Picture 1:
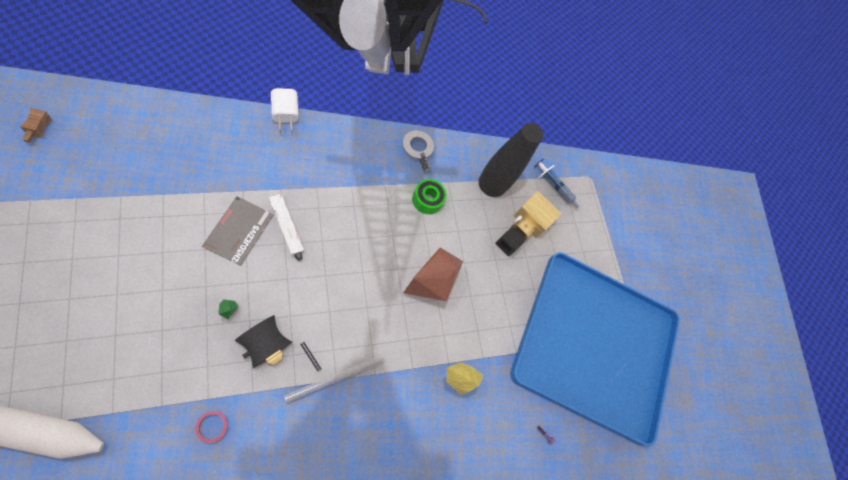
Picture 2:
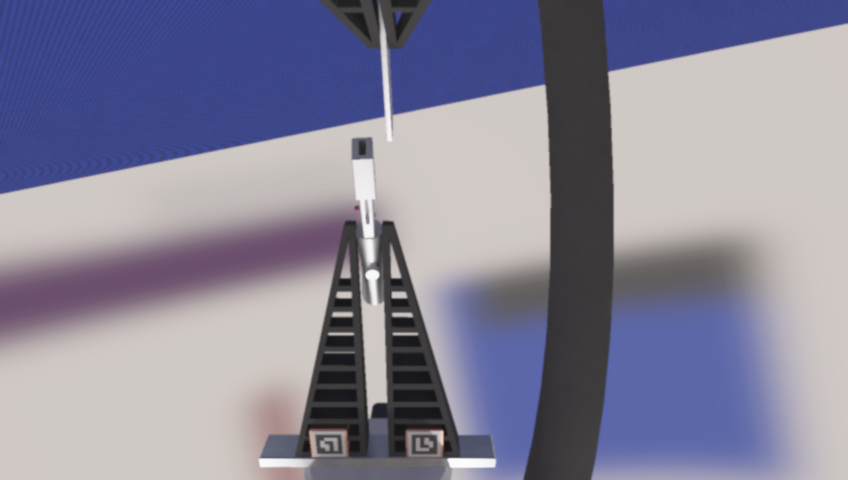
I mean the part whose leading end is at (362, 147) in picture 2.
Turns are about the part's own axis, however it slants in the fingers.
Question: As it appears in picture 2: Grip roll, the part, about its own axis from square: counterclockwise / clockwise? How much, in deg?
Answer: Counterclockwise, 6 deg
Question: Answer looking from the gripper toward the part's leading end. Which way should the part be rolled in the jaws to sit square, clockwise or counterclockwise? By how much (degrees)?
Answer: Counterclockwise, 6 deg
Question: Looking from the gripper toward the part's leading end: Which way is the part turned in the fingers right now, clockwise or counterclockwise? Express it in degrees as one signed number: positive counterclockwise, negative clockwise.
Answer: -6
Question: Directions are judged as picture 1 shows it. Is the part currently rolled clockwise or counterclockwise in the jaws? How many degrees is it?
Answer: Clockwise, 6 deg
